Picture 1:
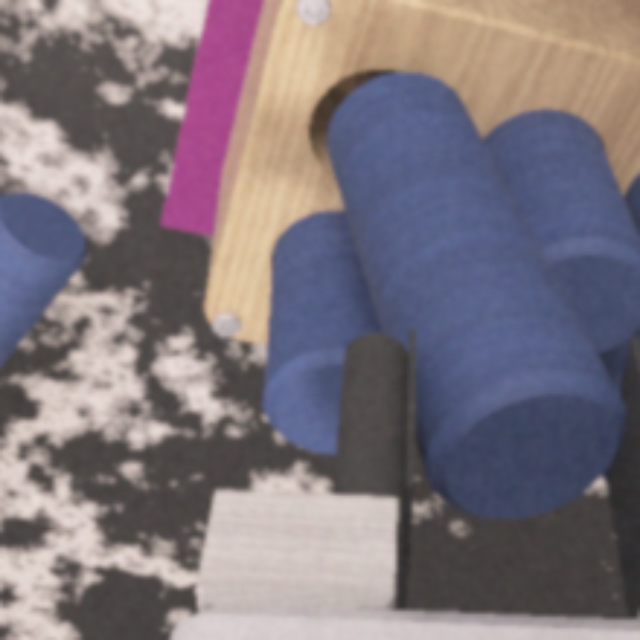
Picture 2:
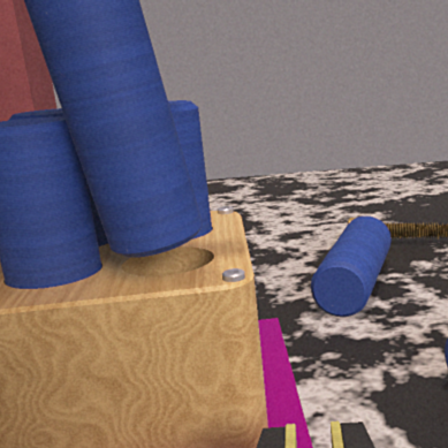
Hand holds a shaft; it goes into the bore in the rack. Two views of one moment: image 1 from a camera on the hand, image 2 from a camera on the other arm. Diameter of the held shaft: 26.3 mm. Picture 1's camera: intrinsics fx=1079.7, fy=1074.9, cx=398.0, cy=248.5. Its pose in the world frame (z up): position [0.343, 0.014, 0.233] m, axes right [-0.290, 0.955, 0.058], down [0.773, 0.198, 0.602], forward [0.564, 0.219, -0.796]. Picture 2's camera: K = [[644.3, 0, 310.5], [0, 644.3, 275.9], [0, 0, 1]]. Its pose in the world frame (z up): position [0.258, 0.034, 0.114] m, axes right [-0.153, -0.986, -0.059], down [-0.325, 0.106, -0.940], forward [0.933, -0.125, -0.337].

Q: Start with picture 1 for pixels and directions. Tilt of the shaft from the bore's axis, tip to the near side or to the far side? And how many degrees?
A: near side, 1 degree

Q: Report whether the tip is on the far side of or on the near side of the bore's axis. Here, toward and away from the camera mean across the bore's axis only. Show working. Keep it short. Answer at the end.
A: Picture 1: tip at [396, 131], bore at [379, 132]
Picture 2: tip at [159, 241], bore at [168, 260]
Let g be the gap along the axis, d the offset away from picture 1's camera, and s the offset to the right in picture 1
s ≈ 3.1 mm
In picture 1 it looks 0.1 mm out along the axis: 0.51 g + 0.86 d - 0.01 s = 0.1
In picture 2 it looks 5.8 mm out along the axis: 0.96 g + 0.28 d - 0.08 s = 5.8
Solving: g = 7.6 mm, d = -4.3 mm
So: near side

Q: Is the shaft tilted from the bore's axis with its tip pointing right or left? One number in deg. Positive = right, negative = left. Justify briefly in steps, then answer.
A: Tip at [396, 131]
50 mm back along its center line: [469, 306]
If it were straight, that would be at [416, 309]
The difference has a component of 53.3 px right
At about 6.92 px/mm, that's 53.3 / 6.92 = 7.7 mm
Its back end leans asin(7.7 / 50) = 9° that way, so its tip points left
So: -9

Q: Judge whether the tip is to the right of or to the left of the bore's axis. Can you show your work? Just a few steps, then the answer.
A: Tip at [396, 131], bore at [379, 132]
Gap along the axis ≈ 7.6 mm
Pushed straight in, it lands at [394, 110]
Its miss has a component of 16.6 px right
Scale that way ≈ 5.33 px/mm
Offset = 16.6 / 5.33 = 3.1 mm
So: right

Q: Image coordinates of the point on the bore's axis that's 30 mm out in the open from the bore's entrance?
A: [387, 224]

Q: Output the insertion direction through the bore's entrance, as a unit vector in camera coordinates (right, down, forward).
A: [-0.06, -0.60, 0.80]

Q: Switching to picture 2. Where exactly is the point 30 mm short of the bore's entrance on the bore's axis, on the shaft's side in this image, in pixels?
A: [154, 158]

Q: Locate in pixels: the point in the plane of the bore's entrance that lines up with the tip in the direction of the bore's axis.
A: [162, 266]

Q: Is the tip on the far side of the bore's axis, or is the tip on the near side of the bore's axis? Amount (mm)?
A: near side, 5.0 mm

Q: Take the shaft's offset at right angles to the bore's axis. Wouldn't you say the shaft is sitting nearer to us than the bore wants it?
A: Yes
